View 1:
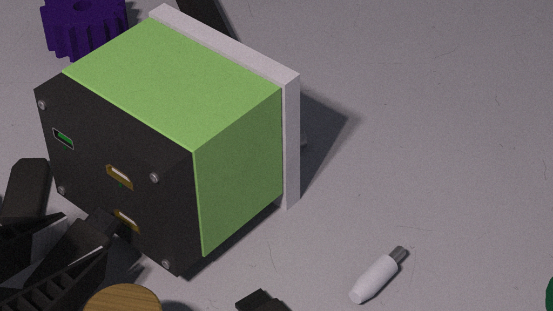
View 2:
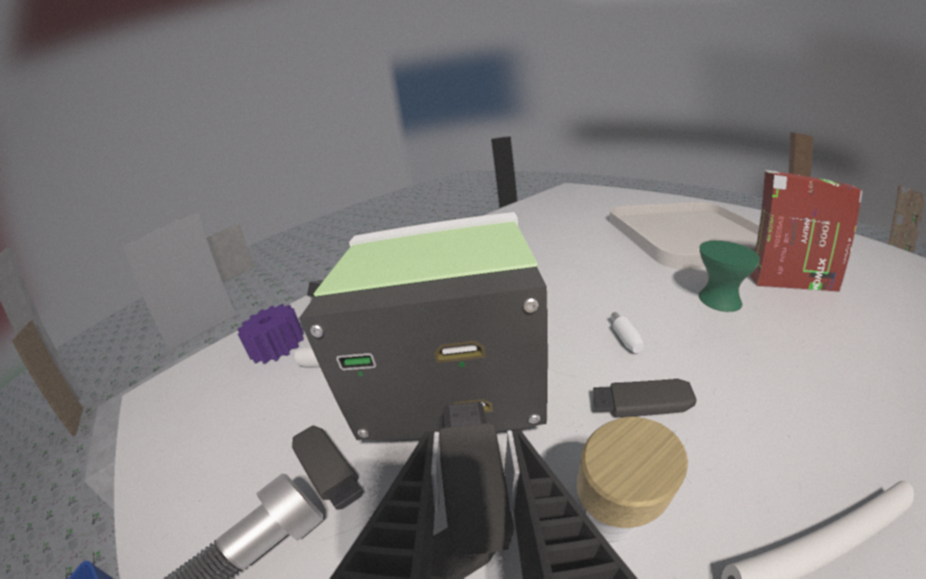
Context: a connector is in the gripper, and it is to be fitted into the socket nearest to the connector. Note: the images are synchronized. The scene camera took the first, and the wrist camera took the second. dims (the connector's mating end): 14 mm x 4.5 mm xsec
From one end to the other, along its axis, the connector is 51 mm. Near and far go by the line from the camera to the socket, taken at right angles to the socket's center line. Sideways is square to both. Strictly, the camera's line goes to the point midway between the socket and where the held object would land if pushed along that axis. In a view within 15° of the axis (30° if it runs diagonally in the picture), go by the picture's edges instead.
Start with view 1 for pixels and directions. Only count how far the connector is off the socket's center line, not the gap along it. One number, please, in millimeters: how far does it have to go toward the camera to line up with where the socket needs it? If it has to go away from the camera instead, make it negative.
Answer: -6.3 mm
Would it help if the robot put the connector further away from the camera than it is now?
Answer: Yes
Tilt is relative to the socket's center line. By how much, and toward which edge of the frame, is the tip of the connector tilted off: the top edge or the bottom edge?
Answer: 15° toward the top edge
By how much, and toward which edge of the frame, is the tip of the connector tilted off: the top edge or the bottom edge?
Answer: 15° toward the top edge
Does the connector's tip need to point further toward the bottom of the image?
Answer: Yes
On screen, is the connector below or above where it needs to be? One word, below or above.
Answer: above
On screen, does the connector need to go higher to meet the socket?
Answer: No
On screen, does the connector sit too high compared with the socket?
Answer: Yes
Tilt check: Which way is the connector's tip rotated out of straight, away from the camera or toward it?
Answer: The tip is rotated 12° toward the camera.
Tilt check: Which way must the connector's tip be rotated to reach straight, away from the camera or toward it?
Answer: The tip must be rotated 12° away from the camera.
